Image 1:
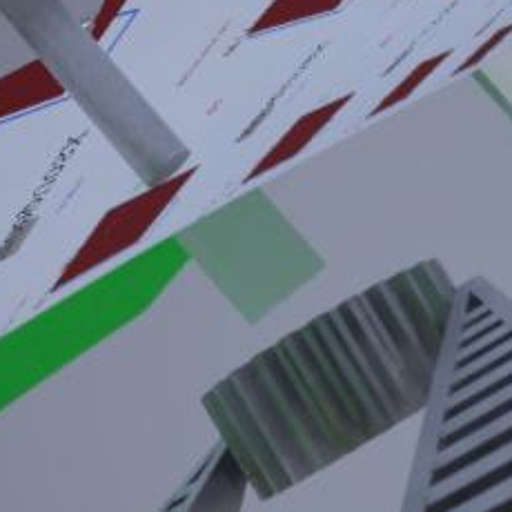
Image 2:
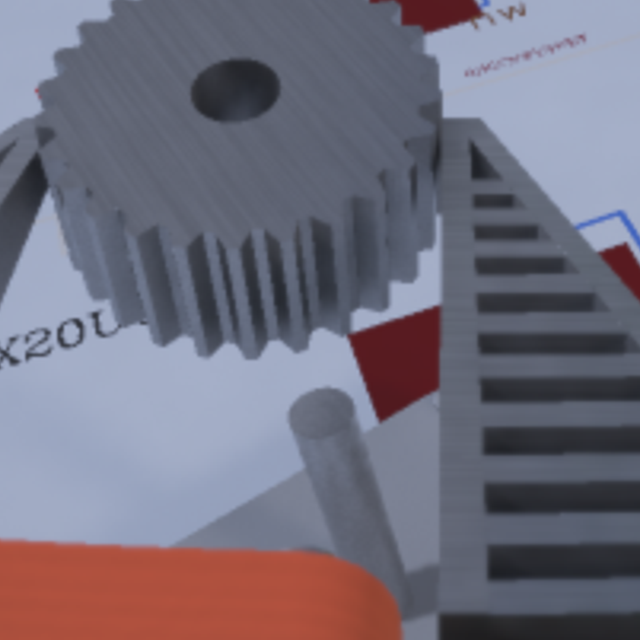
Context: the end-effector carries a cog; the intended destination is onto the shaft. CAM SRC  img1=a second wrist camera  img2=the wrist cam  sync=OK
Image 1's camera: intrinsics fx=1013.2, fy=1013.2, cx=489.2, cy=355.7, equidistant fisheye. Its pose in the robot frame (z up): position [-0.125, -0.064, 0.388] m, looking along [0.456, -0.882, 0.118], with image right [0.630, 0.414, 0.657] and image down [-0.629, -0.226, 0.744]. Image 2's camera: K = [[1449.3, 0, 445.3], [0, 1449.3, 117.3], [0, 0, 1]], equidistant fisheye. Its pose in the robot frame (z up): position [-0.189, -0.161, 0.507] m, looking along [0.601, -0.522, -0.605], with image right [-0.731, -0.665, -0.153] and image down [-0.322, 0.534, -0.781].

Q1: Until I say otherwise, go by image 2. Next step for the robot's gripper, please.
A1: Tilt the cog's back end 6° to the left and 10° further from the camera, pivoting on its leading end. Move the cog 2.0 mm nearer to the camera. Then push it straight on.
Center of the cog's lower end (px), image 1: [319, 330]
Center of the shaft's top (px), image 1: [169, 169]
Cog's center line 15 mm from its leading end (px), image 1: [361, 400]
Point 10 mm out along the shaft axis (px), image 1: [203, 209]
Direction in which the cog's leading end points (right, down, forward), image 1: [-0.52, -0.86, -0.03]
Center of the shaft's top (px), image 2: [321, 413]
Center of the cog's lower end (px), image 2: [252, 204]
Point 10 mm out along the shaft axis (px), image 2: [306, 369]
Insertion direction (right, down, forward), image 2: [0.15, 0.78, 0.60]
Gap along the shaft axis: 40.9 mm
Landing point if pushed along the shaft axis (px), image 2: [316, 404]
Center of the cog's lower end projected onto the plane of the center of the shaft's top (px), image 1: [175, 165]
